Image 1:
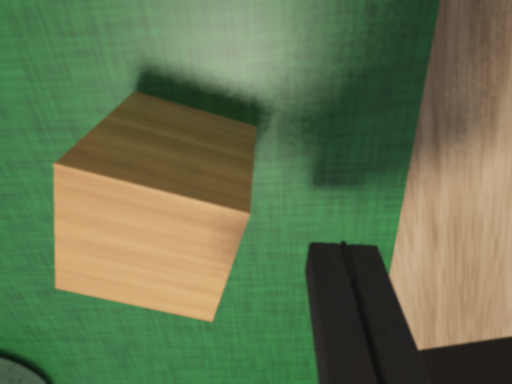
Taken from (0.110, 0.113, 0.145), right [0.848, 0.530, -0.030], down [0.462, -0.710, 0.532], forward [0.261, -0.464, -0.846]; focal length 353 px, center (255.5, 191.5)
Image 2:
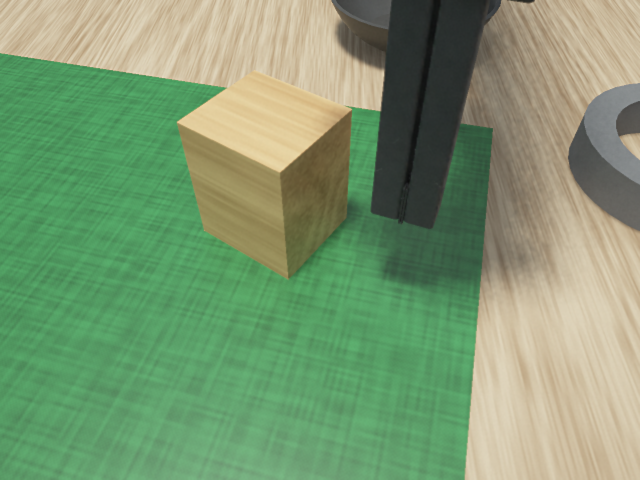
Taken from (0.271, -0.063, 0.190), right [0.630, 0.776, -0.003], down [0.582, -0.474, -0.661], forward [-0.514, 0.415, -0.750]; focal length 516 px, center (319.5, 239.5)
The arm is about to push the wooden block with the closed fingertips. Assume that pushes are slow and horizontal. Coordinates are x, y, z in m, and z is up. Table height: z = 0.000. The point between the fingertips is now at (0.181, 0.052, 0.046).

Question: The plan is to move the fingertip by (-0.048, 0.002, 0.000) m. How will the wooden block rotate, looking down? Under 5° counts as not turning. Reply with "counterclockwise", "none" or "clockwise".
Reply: counterclockwise

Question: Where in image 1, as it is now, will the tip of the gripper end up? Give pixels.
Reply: (230, 192)

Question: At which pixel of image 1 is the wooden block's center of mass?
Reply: (169, 196)

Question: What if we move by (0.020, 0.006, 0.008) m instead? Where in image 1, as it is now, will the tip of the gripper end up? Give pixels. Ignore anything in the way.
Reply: (397, 285)

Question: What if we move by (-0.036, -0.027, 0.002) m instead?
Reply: (219, 265)

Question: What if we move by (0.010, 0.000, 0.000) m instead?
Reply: (360, 267)

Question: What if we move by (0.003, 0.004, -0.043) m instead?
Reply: (334, 191)

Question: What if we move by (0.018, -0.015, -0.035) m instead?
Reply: (336, 242)
